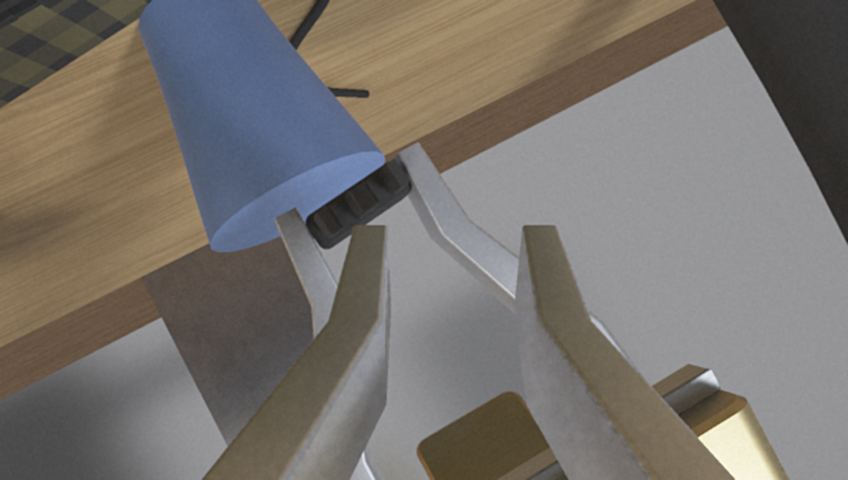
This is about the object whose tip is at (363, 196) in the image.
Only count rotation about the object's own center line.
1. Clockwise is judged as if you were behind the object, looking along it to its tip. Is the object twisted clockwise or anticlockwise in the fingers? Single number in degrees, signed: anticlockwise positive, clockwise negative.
-6

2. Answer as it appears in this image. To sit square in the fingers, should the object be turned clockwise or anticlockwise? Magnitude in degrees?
6° clockwise
